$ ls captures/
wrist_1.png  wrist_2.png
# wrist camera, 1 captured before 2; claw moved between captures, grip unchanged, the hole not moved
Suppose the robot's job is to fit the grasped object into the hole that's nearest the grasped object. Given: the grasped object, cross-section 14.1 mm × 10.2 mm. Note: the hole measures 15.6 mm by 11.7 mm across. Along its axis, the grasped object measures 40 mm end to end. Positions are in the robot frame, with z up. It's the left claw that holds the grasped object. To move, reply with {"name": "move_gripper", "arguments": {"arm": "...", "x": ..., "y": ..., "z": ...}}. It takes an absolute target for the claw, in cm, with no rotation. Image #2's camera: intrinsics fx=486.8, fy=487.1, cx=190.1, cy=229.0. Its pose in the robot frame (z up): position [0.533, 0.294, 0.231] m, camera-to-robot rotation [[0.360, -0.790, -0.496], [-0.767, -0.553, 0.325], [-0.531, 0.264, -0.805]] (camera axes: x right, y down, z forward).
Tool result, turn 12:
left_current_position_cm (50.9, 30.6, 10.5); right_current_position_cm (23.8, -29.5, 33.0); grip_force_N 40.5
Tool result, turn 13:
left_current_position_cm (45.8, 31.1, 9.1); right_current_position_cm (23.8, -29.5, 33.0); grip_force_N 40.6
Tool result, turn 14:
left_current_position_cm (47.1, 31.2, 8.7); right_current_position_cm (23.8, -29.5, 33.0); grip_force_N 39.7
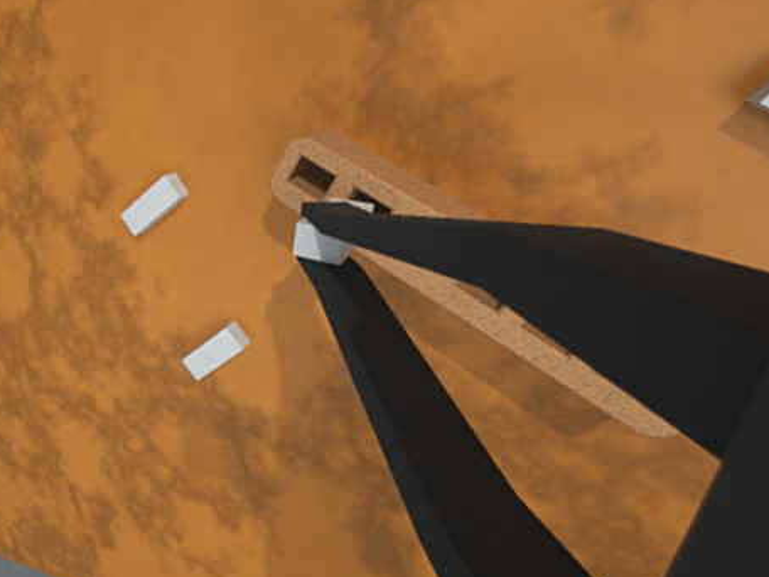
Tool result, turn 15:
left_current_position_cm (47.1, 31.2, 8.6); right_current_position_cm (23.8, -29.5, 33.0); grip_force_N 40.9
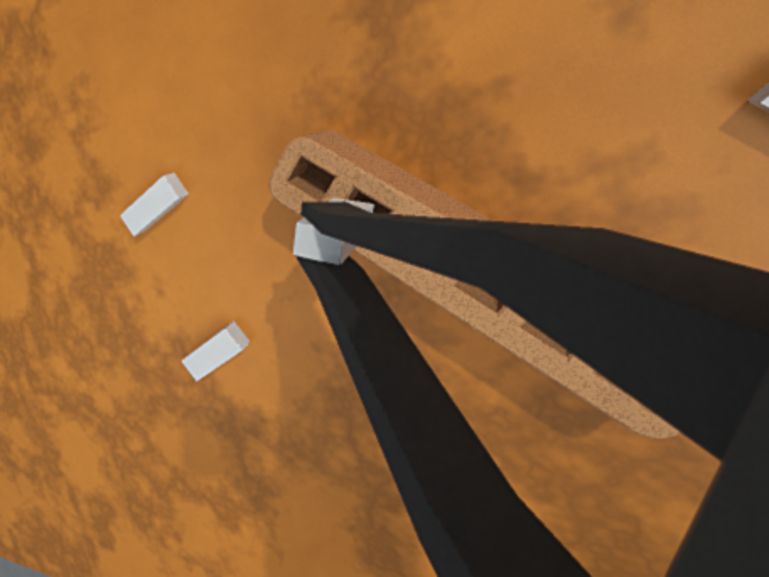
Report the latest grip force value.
40.9 N

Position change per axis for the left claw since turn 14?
(0.0, 0.0, -0.1)

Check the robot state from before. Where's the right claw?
(23.8, -29.5, 33.0)
